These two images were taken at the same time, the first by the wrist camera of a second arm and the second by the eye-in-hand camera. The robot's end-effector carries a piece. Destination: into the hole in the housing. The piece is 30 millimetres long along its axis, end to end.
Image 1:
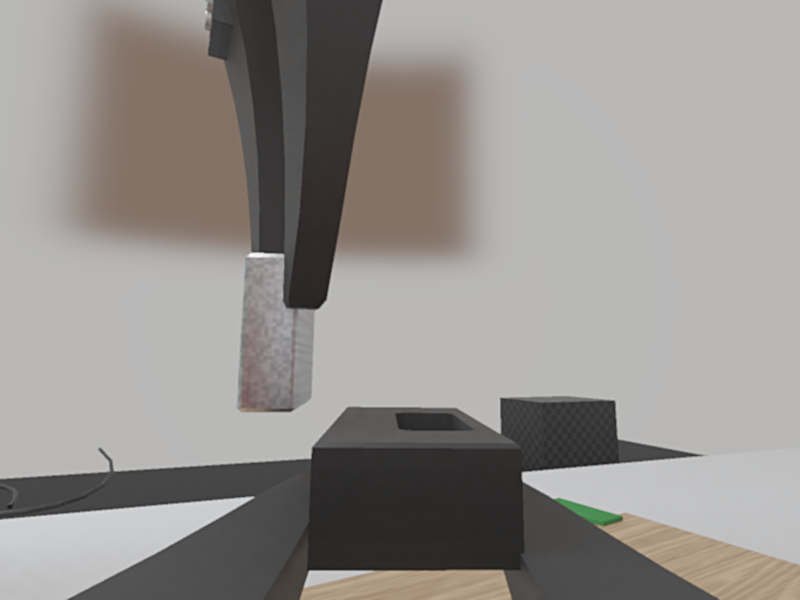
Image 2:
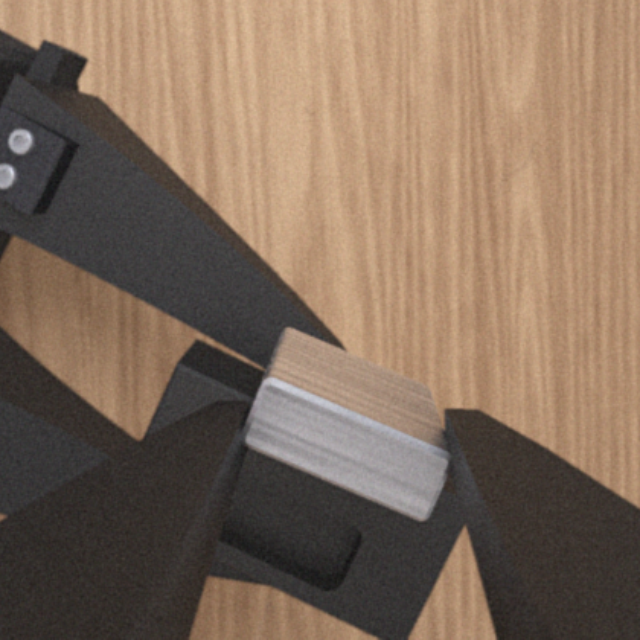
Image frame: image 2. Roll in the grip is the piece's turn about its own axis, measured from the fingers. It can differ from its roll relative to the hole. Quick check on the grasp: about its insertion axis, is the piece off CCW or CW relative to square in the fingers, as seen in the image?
CW

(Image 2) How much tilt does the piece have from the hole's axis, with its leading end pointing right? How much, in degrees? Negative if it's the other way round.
0.0

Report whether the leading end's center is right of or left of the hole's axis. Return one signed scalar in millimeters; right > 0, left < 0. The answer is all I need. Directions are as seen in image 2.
10.0

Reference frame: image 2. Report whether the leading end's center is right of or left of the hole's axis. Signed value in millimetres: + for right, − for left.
10.0

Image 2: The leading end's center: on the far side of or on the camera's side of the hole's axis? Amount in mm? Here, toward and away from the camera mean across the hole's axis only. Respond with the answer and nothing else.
Camera's side, 30.9 mm

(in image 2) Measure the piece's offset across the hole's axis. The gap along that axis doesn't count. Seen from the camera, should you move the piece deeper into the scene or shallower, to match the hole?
Deeper

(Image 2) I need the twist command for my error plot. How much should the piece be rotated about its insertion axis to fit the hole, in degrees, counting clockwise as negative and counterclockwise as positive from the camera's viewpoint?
-2.4°
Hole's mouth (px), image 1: (429, 420)
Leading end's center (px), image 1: (278, 406)
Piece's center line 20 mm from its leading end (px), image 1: (283, 313)
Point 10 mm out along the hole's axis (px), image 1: (429, 373)
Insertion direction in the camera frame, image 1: [-0.01, 0.99, -0.14]
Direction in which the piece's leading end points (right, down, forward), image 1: [-0.01, 0.99, -0.14]
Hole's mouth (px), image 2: (273, 527)
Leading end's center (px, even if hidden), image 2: (346, 381)
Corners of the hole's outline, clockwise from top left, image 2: (212, 457), (367, 531), (335, 597), (181, 522)
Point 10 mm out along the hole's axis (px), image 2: (267, 556)
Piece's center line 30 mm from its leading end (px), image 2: (345, 450)
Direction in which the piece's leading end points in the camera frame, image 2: [0.06, -0.05, 1.00]
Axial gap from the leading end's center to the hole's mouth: 2.7 mm
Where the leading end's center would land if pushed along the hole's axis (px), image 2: (347, 377)
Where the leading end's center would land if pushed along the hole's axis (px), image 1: (278, 419)
